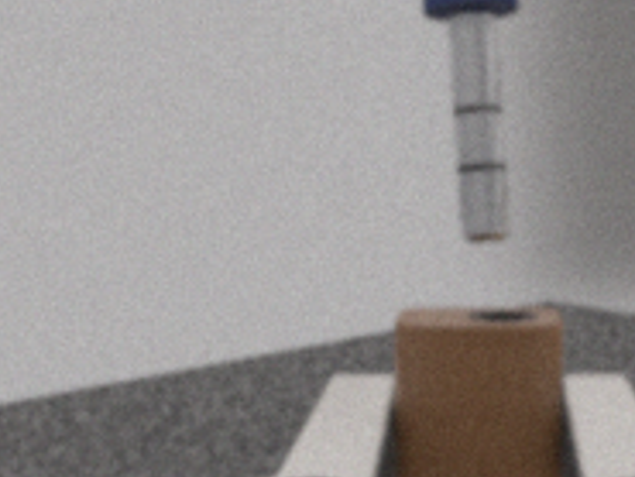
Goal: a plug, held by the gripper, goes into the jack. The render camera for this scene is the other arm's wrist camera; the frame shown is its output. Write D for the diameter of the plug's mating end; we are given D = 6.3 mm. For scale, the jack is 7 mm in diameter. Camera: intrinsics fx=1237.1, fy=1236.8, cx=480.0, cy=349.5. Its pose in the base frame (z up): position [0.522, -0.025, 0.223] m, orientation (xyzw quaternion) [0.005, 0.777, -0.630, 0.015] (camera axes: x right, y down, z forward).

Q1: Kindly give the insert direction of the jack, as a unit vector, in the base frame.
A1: [0.03, 0.01, -1.00]
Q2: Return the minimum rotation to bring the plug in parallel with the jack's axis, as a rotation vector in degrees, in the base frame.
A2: [-9, -4, 0]
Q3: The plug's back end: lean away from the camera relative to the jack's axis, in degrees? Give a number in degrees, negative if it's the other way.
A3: 9
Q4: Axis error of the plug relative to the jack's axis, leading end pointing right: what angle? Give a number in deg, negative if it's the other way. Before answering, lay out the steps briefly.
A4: Leading end at (486, 241)
30 mm back along its center line: (471, 12)
If it were straight, that would be at (486, 5)
The difference has a component of 15.6 px left
At about 7.78 px/mm, that's 15.6 / 7.78 = 2.0 mm
Its back end leans asin(2.0 / 30) = 4° that way, so its leading end points right
Answer: 4
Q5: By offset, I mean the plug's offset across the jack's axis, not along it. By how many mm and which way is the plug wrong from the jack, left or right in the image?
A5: 2.2 mm left
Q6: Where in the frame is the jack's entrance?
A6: (502, 316)
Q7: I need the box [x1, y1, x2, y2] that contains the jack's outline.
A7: [476, 311, 530, 320]
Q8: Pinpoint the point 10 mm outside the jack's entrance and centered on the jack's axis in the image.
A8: (503, 238)
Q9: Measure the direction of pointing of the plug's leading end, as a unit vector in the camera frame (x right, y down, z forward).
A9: [0.07, 1.00, 0.04]
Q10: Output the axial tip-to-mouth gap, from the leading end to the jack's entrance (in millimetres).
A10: 8.7
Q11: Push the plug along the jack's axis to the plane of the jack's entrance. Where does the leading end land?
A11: (486, 307)
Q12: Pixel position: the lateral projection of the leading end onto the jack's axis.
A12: (503, 247)
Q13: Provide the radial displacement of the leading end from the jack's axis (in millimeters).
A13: 6.9
